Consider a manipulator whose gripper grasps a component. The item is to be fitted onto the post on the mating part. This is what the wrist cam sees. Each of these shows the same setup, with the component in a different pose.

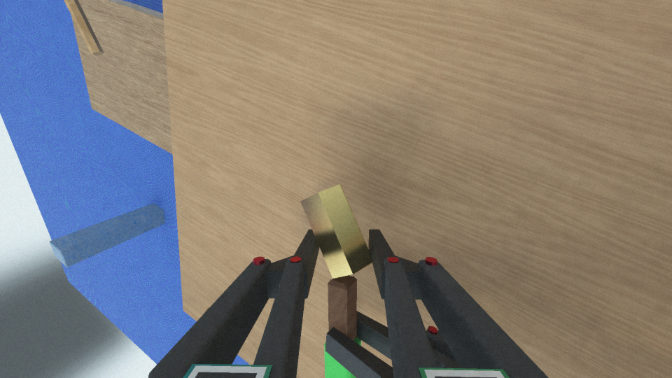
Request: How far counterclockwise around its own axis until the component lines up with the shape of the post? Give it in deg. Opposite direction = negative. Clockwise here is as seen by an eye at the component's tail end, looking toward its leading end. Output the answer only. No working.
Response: -29
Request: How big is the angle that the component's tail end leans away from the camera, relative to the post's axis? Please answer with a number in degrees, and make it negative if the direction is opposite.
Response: 13
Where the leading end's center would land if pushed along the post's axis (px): [353, 280]

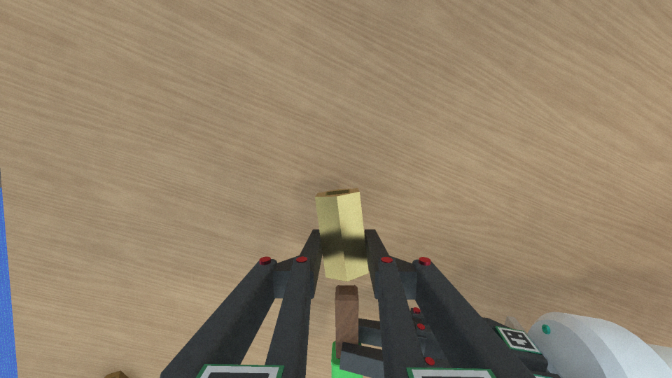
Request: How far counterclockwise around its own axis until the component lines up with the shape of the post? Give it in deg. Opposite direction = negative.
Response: 0
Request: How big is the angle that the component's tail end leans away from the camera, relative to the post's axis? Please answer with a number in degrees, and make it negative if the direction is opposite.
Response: 4
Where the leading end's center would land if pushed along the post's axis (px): [347, 286]

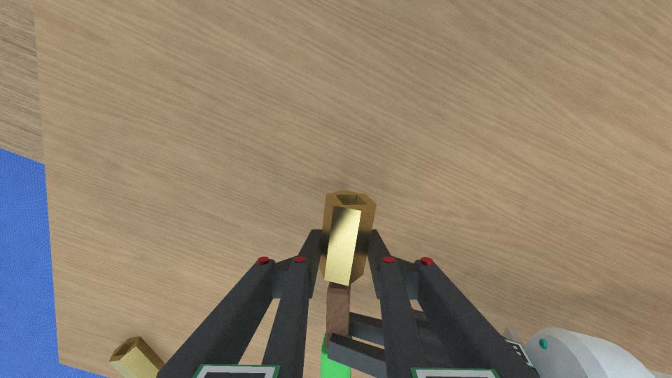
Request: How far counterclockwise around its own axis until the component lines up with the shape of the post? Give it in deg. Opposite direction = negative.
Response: -26
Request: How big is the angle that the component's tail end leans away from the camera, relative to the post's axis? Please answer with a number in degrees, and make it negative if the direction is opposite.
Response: -7
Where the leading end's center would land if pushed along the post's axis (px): [339, 281]

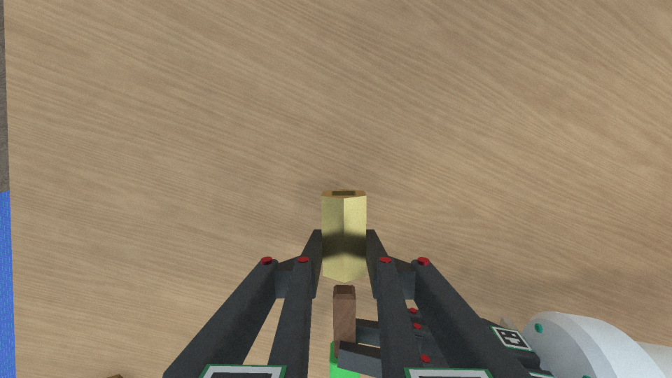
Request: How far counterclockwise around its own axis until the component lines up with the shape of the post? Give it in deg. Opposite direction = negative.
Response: 0
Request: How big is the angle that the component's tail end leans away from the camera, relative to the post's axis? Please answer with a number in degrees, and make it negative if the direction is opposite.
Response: 0
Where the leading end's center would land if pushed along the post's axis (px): [344, 289]
